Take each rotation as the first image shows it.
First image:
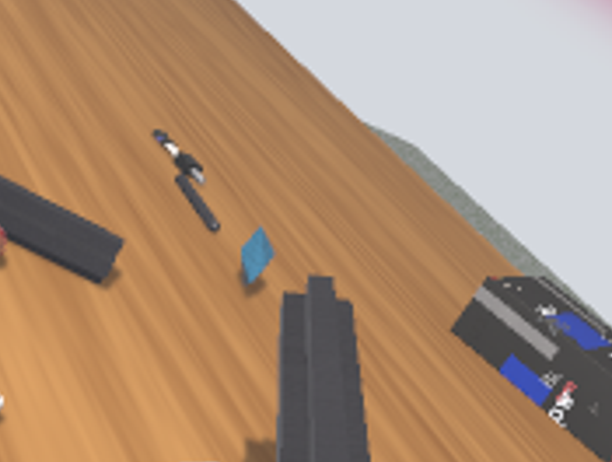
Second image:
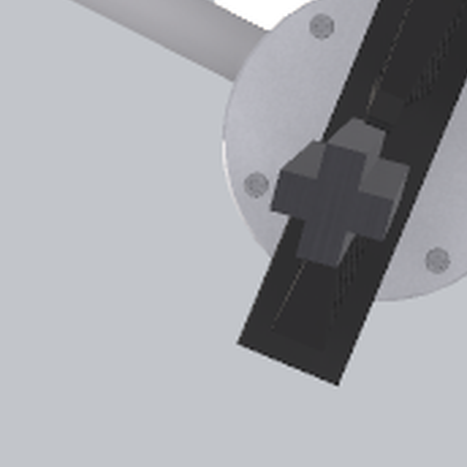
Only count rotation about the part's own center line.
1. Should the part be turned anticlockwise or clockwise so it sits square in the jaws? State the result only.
Anticlockwise

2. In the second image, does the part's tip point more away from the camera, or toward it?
Toward

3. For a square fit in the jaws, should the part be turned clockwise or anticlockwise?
Anticlockwise
